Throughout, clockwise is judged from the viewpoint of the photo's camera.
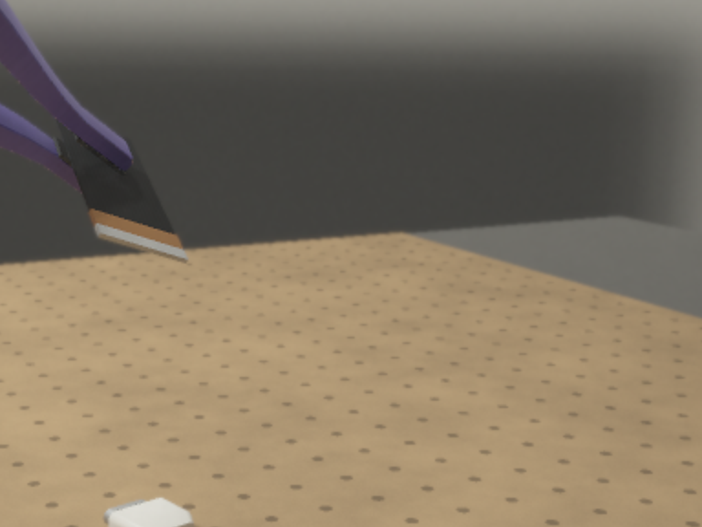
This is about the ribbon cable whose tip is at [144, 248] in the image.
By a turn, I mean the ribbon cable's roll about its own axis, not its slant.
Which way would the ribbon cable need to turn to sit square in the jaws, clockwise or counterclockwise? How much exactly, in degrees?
19° clockwise
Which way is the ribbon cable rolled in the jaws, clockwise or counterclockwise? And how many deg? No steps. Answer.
19° counterclockwise
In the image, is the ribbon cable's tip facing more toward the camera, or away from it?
toward
